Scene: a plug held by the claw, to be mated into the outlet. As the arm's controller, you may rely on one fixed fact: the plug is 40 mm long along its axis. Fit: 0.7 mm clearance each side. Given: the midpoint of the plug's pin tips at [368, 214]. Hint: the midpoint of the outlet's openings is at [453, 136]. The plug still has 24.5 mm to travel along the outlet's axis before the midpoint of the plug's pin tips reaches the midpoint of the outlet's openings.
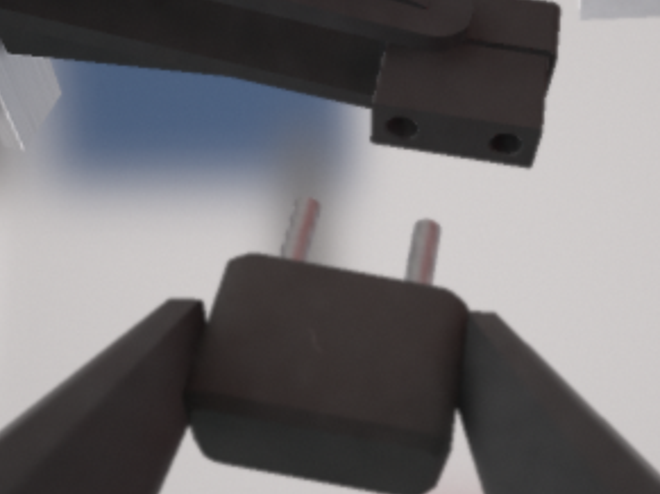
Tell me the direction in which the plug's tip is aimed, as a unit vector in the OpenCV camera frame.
[0.15, -0.80, 0.58]

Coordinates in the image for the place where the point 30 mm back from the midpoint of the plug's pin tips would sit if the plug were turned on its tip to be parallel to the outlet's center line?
[328, 394]

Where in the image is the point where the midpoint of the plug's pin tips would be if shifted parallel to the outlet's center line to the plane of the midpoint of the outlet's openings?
[394, 98]

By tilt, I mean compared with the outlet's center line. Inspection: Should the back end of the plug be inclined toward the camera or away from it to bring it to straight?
The back end should be inclined 3.2° away from the camera.

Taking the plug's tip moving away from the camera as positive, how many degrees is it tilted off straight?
3.2°

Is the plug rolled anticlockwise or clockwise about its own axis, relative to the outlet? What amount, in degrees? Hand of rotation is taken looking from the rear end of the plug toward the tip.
clockwise, 2.1°

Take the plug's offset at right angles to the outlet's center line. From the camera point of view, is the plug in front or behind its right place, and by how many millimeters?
In front, 7.3 mm

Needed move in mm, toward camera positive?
-7.3 mm

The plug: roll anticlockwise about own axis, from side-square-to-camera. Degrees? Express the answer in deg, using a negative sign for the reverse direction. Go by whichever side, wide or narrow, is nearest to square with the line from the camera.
4.0
